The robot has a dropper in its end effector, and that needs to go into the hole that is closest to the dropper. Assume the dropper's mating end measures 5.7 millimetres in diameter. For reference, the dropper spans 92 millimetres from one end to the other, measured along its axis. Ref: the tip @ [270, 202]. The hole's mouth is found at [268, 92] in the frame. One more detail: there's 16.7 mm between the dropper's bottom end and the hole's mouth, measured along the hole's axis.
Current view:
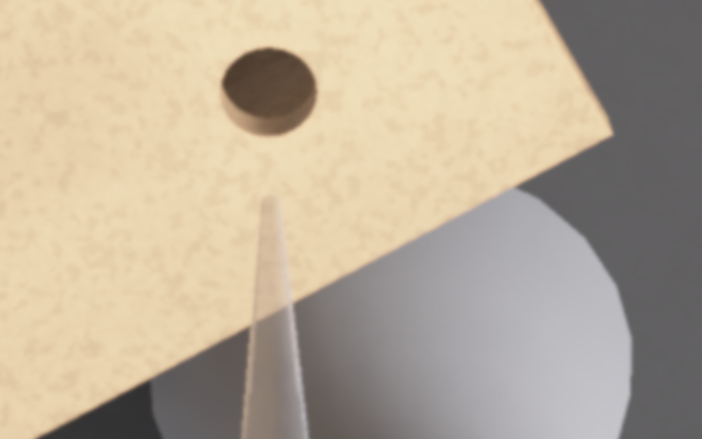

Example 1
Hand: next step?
It's lined up and straight, so guide it straight in.
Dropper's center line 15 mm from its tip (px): [272, 323]
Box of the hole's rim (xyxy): [219, 47, 317, 136]
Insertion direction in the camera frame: [0.01, -0.50, 0.87]
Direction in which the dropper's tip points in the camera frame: [0.01, -0.50, 0.87]
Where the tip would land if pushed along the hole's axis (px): [268, 90]
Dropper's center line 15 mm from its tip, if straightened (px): [272, 323]
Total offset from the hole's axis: 0.2 mm
